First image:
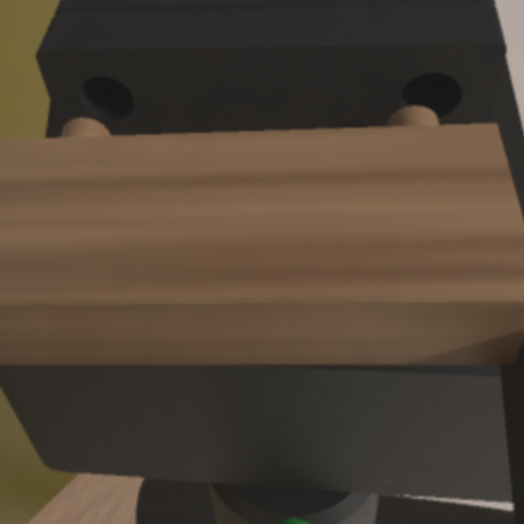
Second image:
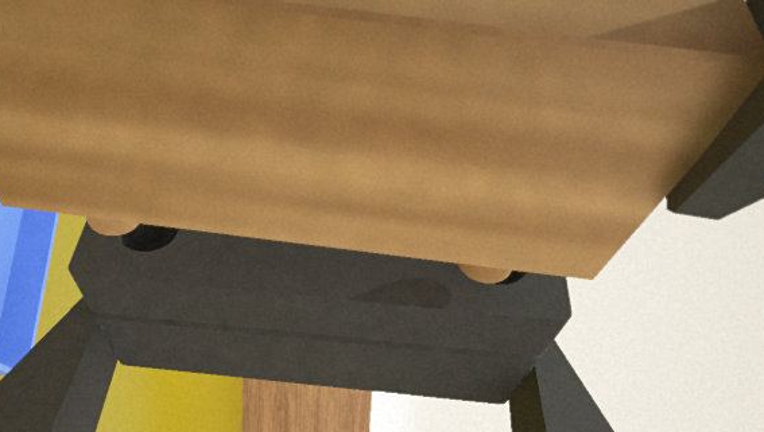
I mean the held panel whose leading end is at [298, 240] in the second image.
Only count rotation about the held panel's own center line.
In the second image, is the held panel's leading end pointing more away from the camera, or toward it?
Away

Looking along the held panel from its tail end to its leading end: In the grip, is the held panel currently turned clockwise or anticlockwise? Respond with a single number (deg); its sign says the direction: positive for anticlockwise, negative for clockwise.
6.3

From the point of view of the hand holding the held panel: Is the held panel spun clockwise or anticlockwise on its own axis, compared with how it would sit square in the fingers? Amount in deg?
6.3 degrees anticlockwise
